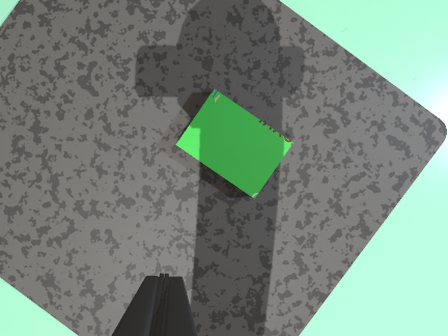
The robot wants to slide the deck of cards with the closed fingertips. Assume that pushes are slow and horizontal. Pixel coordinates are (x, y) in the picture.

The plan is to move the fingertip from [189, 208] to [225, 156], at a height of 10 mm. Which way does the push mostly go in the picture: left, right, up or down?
up

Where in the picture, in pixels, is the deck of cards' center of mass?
[233, 143]

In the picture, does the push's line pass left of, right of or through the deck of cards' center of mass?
Through it

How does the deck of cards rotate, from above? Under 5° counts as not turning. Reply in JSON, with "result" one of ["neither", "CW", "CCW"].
{"result": "neither"}
